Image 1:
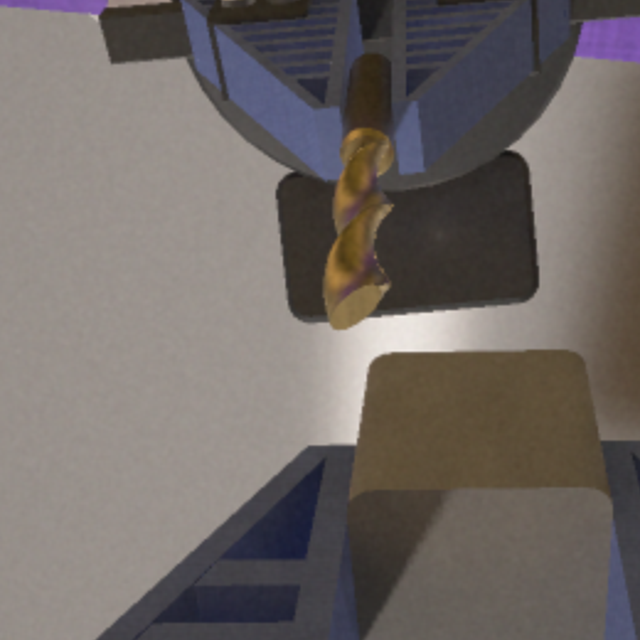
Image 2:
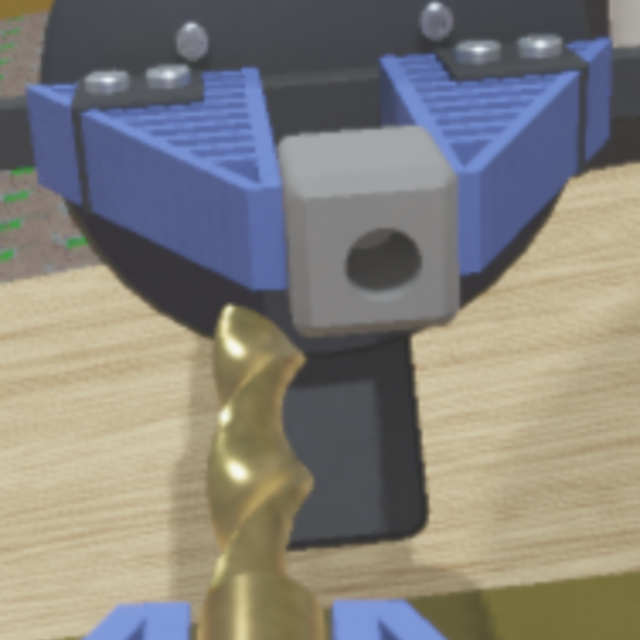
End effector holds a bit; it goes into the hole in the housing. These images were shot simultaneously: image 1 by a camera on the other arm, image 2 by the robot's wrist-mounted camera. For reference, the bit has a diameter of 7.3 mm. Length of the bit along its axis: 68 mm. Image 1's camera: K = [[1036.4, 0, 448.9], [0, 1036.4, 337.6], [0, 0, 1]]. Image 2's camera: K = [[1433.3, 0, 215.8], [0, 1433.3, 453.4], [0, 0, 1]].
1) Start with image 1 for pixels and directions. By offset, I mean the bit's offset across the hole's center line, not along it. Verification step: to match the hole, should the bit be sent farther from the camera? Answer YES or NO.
NO
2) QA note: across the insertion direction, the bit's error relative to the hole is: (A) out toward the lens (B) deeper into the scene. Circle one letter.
B
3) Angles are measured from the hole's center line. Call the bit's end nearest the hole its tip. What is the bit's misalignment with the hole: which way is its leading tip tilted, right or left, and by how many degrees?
Right, 3 degrees
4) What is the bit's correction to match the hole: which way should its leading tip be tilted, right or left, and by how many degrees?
Left, 3 degrees
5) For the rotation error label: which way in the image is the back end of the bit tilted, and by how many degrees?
Left, 3°
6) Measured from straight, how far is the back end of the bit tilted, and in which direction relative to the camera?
4°, toward the camera
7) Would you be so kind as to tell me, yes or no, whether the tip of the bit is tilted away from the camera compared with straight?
Yes
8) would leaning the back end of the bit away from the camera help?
yes
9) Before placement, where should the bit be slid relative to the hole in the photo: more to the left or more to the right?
It should be slid more to the right.
